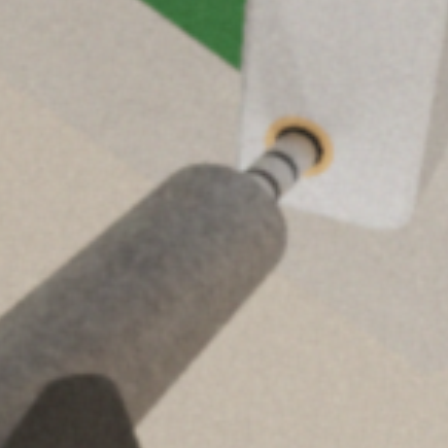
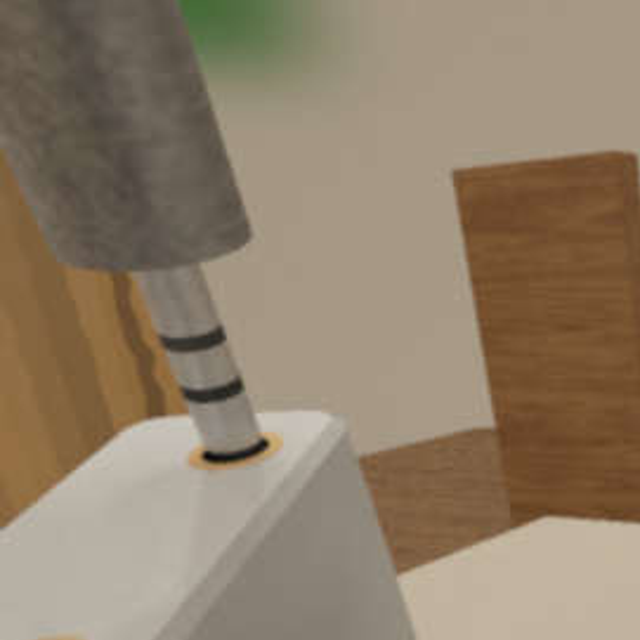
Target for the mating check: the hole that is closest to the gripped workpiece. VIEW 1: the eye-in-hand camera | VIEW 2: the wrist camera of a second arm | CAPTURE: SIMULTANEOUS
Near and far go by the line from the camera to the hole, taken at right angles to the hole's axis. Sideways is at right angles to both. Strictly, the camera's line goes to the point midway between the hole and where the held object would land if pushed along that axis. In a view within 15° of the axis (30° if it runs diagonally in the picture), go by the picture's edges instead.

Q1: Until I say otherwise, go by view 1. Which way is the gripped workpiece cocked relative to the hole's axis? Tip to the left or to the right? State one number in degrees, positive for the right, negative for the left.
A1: 5
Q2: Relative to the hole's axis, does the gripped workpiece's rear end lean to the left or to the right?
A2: left
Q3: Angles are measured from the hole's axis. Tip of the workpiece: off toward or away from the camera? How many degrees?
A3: Away, 2°
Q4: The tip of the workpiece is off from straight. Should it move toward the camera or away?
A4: toward
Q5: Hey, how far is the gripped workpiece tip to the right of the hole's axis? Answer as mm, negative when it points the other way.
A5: 0.1
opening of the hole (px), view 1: (299, 146)
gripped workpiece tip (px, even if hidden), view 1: (298, 149)
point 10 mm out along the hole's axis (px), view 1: (254, 207)
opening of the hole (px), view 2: (236, 450)
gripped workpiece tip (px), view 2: (235, 446)
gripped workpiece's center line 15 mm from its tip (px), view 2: (149, 223)
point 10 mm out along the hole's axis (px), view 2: (176, 306)
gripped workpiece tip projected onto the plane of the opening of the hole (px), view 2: (236, 449)
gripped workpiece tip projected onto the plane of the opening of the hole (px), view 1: (299, 148)
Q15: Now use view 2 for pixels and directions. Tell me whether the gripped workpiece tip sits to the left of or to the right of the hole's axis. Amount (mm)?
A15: 0.0 mm
